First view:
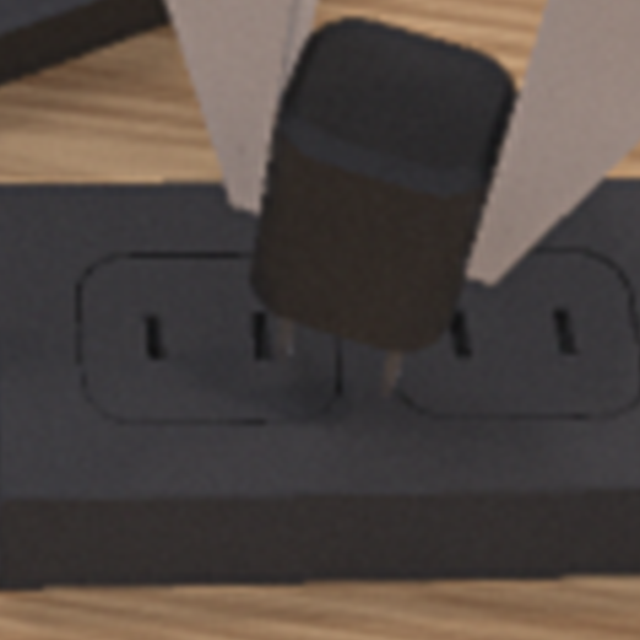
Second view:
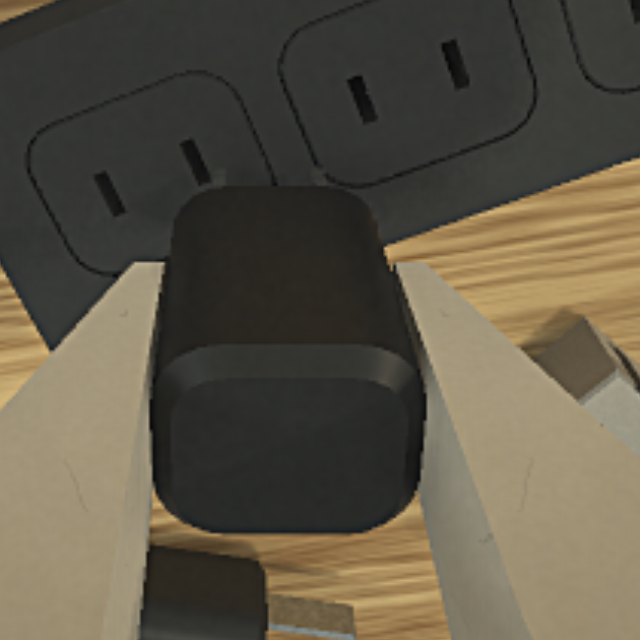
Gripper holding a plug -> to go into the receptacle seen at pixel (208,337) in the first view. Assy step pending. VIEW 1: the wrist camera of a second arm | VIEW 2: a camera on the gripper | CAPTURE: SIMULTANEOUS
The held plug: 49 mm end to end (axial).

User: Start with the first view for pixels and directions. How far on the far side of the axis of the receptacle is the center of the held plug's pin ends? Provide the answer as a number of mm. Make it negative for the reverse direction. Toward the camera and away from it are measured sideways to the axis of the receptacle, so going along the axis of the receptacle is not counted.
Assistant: -2

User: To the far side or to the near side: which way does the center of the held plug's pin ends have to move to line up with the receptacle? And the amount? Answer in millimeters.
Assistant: 2 mm to the far side

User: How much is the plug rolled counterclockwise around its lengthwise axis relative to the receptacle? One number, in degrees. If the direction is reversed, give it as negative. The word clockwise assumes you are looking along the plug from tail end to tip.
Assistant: -22.2
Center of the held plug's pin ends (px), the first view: [338, 361]
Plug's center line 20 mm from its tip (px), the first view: [362, 260]
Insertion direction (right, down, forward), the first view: [-0.05, 0.50, 0.86]
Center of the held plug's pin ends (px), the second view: [268, 188]
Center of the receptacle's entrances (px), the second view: [152, 178]
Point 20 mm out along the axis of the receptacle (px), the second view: [137, 253]
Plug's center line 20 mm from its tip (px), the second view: [274, 270]
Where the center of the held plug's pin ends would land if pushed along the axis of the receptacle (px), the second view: [267, 178]
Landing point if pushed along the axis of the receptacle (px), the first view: [334, 376]
